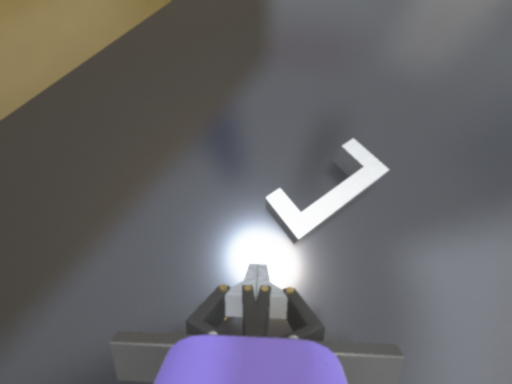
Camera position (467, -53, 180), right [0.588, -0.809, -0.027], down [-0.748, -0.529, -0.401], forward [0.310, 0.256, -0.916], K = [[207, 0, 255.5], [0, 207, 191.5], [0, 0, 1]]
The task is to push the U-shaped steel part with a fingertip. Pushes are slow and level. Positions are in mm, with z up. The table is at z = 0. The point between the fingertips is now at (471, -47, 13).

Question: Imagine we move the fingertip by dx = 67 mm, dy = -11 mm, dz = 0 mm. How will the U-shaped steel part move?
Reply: It slides along with almost no turn.

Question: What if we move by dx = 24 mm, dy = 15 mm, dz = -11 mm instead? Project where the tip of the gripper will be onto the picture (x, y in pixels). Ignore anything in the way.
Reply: (260, 237)

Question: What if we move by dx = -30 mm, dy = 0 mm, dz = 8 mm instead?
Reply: (231, 310)

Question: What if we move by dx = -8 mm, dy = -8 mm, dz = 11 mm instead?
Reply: (259, 288)

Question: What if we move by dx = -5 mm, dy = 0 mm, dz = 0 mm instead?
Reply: (253, 277)

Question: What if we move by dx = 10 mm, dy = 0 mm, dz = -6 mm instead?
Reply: (265, 261)
